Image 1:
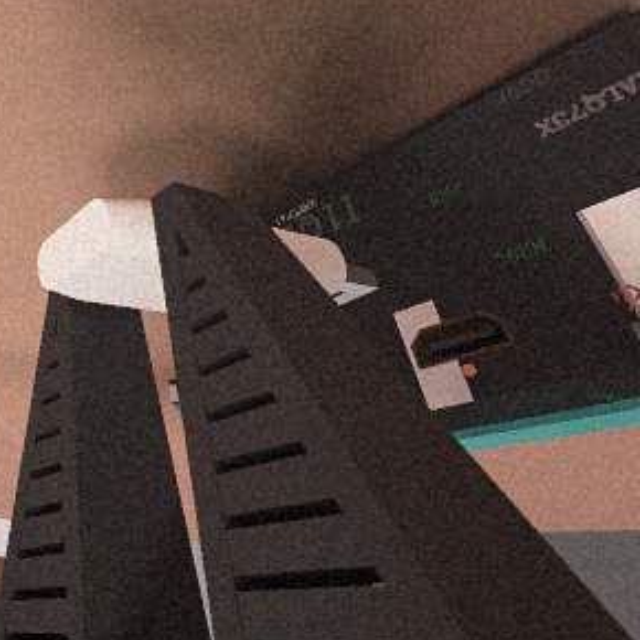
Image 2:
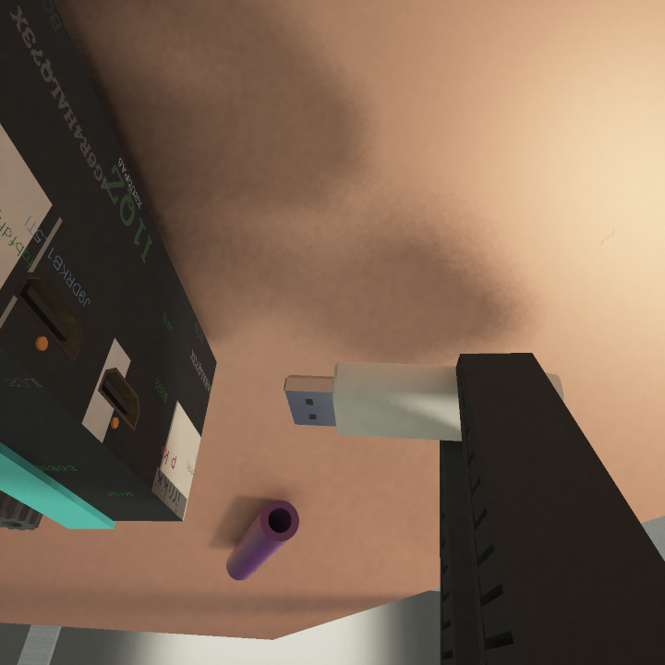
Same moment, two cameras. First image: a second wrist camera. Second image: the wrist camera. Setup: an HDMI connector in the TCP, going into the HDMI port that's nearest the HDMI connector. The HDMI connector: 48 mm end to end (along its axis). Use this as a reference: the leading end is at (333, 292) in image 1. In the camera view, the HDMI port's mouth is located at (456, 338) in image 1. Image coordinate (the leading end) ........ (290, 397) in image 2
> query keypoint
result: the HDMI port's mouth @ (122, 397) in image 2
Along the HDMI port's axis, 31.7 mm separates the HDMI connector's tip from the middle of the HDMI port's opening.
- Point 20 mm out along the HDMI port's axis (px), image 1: (373, 318)
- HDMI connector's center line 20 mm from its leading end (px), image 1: (234, 274)
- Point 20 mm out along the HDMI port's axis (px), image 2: (225, 396)
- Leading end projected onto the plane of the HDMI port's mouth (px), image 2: (130, 399)
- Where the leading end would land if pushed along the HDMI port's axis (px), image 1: (471, 326)
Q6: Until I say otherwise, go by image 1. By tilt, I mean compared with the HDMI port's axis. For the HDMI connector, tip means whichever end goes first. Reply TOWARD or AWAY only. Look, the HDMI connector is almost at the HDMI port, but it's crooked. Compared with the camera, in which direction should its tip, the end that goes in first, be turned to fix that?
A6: TOWARD
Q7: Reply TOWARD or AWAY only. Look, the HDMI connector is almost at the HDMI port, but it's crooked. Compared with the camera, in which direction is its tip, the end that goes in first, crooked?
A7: AWAY
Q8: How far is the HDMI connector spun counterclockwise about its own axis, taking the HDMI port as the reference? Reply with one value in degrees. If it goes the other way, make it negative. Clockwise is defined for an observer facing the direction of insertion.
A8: +2
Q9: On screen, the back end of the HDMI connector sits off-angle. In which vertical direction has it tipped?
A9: Down
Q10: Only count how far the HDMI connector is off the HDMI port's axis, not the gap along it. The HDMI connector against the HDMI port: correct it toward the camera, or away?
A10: away
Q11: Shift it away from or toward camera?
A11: Away
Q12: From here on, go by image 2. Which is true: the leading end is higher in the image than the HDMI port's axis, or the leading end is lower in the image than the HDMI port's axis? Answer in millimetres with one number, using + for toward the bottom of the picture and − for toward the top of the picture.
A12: +0.4
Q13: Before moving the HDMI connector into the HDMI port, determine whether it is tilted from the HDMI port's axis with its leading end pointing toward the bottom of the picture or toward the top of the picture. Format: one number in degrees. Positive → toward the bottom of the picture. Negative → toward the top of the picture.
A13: -3
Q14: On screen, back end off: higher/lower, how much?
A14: Lower, 3°
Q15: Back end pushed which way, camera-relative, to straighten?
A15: Away from the camera.
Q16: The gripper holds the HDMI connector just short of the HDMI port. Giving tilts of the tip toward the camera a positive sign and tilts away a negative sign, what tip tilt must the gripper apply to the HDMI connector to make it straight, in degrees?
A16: +2°
